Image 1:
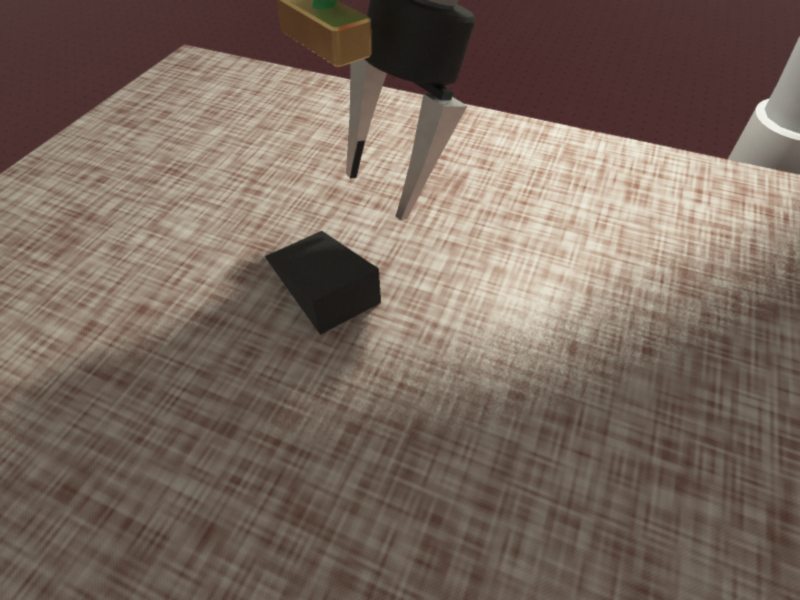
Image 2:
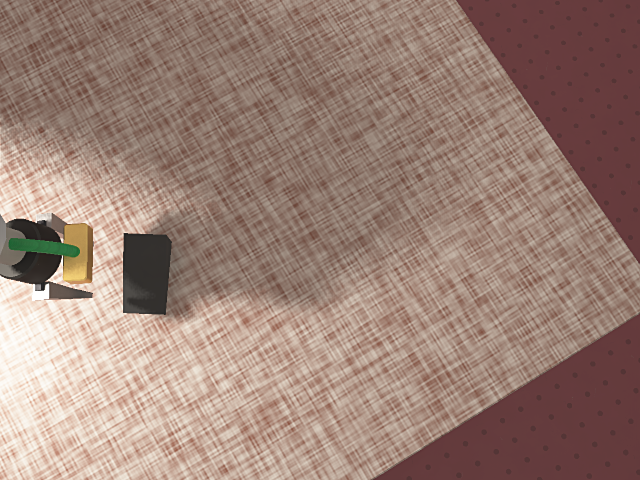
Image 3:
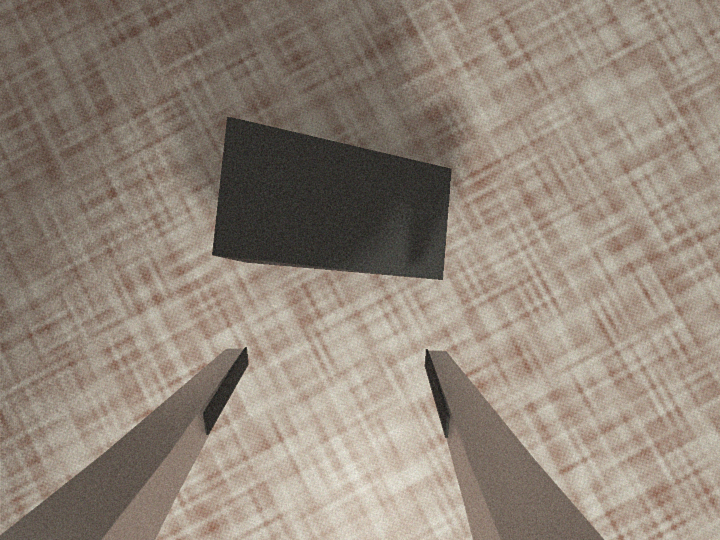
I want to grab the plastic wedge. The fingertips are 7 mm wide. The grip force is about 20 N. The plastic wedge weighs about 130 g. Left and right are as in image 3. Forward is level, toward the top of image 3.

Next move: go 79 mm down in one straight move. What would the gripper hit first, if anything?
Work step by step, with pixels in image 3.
Path of the gripper's tip: [336, 356] to [346, 330]
Height above the table: 62 mm to -17 mm
After 61 mm, a finger hits the table at [284, 340].
Answer: The table
